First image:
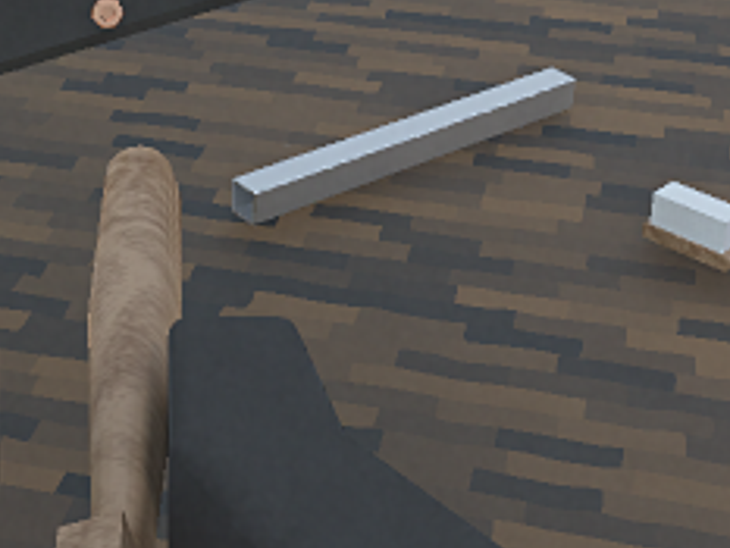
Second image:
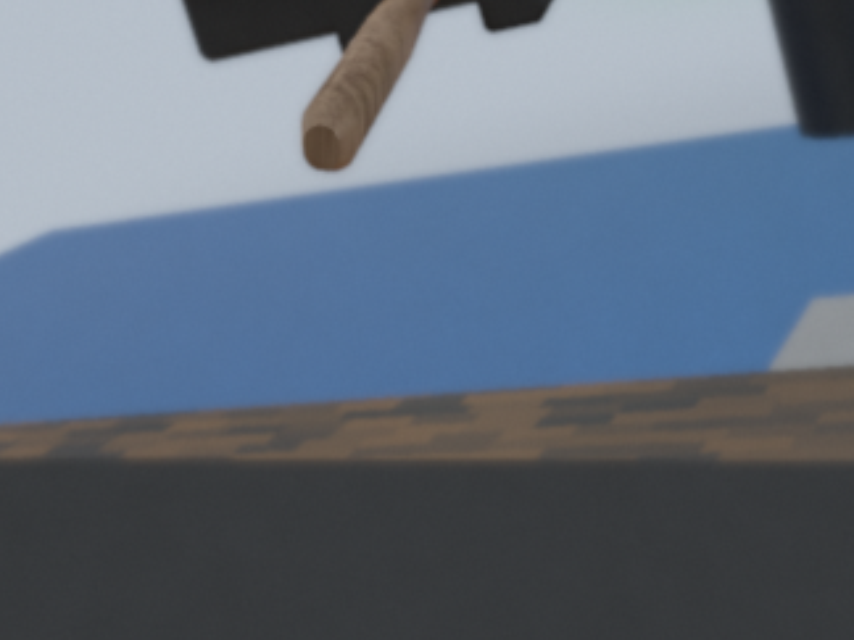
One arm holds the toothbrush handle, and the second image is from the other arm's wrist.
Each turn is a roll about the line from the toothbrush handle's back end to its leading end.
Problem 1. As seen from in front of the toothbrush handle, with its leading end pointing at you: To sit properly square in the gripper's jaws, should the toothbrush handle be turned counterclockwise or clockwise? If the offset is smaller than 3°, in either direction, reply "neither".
counterclockwise

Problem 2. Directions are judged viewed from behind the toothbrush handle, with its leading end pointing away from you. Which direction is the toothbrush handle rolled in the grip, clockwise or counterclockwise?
counterclockwise

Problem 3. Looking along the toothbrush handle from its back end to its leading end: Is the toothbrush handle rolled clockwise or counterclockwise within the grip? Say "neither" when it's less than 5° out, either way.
counterclockwise

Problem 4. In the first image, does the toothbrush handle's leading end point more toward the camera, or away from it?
away
